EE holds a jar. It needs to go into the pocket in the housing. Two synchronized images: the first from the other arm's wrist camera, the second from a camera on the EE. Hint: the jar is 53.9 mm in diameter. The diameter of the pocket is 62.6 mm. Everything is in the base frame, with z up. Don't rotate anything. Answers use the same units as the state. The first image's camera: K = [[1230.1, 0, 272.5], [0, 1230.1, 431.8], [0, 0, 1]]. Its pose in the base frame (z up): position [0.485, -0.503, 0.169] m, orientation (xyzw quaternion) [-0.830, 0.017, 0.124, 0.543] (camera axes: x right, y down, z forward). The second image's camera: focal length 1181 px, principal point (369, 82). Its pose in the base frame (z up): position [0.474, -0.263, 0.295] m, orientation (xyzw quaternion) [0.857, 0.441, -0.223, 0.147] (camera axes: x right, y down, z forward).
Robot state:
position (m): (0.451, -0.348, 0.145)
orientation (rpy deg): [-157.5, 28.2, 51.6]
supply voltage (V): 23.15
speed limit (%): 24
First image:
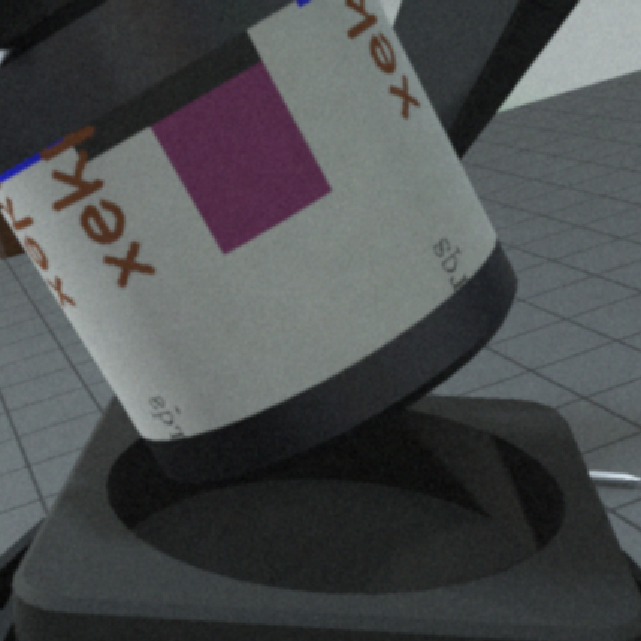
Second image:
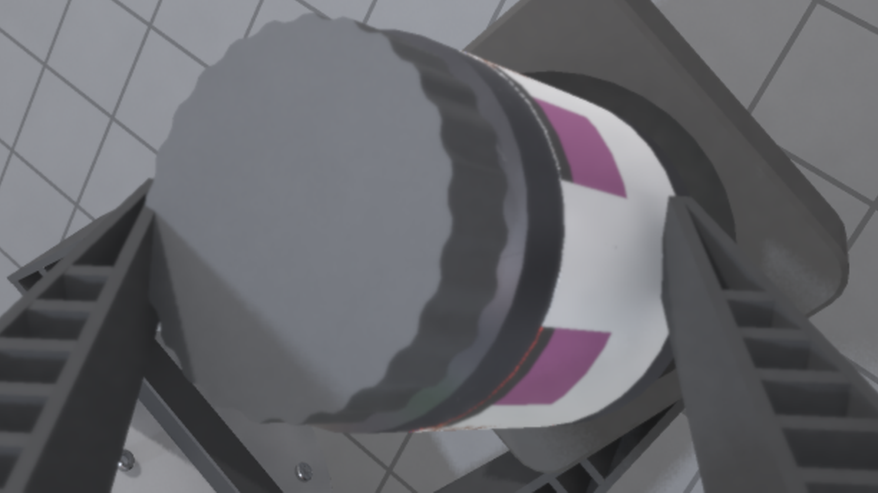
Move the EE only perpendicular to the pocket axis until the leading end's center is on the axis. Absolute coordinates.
(0.451, -0.351, 0.145)
